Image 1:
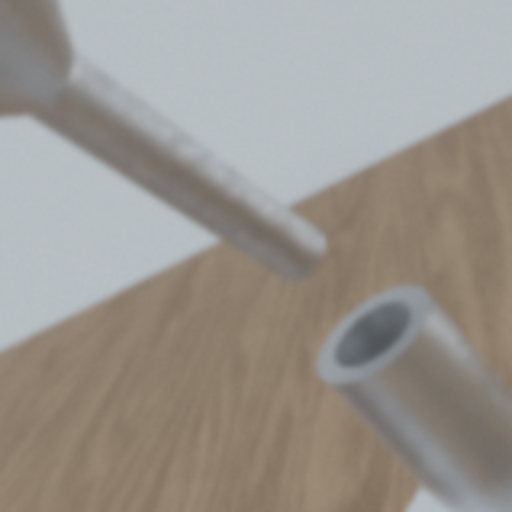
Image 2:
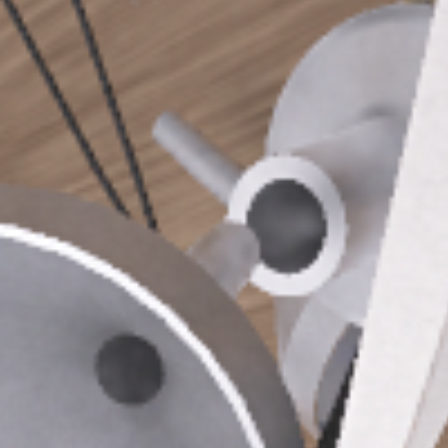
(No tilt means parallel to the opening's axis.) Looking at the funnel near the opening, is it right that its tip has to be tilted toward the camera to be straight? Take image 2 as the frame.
Yes

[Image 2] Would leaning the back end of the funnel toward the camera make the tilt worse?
Yes

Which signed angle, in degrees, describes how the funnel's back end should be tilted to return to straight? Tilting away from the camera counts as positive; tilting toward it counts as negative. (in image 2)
+11.2°

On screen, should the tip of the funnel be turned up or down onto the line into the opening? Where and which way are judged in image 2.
down

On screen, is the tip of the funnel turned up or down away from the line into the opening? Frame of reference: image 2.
up
